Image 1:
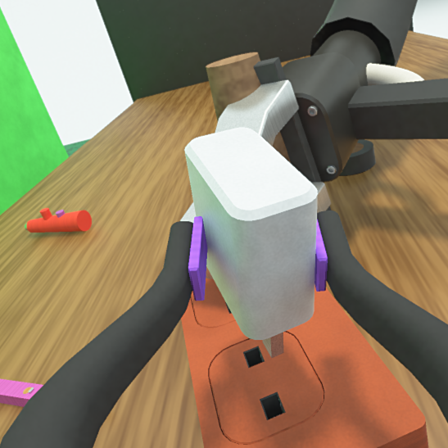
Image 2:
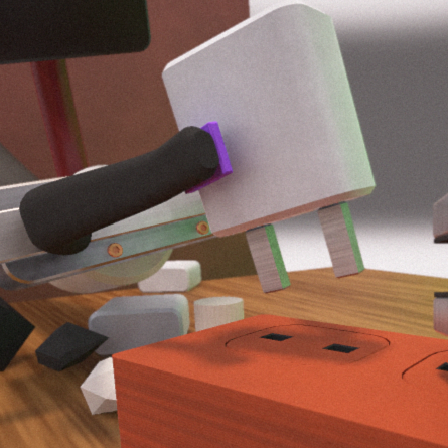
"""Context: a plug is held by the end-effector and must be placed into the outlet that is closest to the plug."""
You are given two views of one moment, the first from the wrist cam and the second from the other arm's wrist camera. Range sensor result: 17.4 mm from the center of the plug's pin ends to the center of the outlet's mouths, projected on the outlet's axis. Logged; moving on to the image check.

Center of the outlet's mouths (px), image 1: (262, 379)
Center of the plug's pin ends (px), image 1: (257, 322)
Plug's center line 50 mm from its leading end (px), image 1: (247, 192)
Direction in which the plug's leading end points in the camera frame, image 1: [0.05, 0.82, 0.58]
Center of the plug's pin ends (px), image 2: (312, 283)
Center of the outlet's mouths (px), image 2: (307, 342)
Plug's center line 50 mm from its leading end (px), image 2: (254, 80)
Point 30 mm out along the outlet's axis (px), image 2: (304, 231)
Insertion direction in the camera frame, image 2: [0.02, 0.98, 0.19]
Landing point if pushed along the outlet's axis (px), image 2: (314, 349)
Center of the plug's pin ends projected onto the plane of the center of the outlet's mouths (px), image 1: (270, 362)
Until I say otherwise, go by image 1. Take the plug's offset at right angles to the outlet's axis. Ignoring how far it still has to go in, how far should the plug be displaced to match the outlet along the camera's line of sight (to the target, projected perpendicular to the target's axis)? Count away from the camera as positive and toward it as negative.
-6 mm
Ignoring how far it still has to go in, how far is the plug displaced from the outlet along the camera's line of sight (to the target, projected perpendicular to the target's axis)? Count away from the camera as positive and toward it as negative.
+6 mm
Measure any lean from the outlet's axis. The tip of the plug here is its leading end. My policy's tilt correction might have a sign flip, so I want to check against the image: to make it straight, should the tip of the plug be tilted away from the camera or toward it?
The tip should be tilted toward the camera.
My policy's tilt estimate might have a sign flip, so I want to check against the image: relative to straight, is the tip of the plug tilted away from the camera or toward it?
The tip is tilted away from the camera.
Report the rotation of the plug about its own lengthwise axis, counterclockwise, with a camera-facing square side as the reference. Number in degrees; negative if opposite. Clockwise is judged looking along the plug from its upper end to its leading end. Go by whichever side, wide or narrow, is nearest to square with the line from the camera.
+21
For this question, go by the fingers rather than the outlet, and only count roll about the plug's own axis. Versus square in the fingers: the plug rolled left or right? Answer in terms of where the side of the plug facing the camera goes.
Right
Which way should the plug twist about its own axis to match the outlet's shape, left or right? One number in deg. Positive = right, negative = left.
-8
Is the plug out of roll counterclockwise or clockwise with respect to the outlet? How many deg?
Counterclockwise, 8°
